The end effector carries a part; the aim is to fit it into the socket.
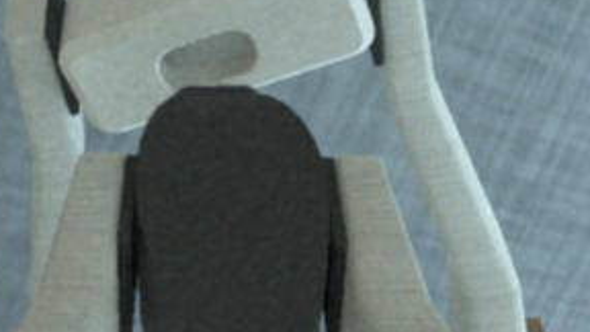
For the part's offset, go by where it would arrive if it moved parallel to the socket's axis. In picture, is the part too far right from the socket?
Yes

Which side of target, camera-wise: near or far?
Far.

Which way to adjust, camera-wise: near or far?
Near.

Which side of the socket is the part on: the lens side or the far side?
the far side

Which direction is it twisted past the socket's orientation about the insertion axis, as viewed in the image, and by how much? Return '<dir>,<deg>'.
clockwise,22
